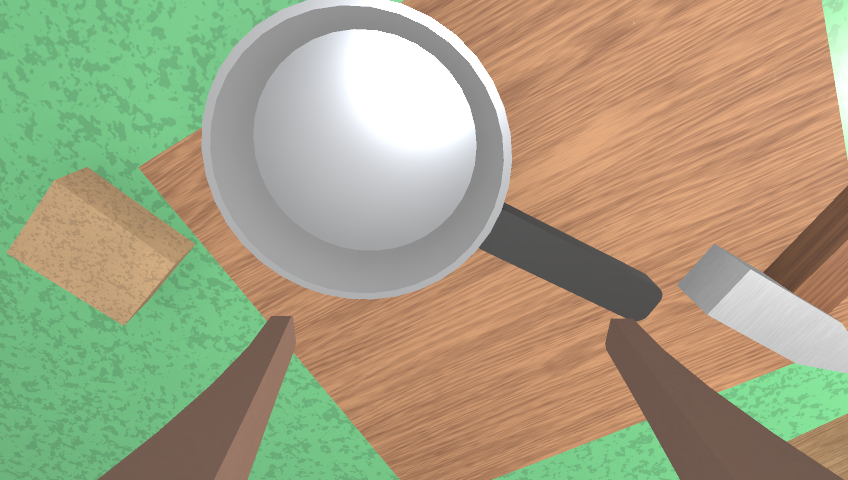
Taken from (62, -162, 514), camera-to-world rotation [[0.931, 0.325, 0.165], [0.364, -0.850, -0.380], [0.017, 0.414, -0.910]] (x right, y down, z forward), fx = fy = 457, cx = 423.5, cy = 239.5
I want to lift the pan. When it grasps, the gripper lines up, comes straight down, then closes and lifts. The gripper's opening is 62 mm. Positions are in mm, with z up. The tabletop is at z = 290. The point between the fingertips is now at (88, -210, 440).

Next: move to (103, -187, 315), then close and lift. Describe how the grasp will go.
It swings in the fingers, since they grip too far from its center of mass.

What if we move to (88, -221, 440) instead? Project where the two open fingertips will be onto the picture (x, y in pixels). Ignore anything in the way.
(280, 370) and (580, 372)

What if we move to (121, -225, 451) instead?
(424, 471) and (730, 471)

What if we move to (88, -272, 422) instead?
(253, 463) and (471, 463)

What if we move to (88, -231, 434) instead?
(276, 386) and (549, 387)
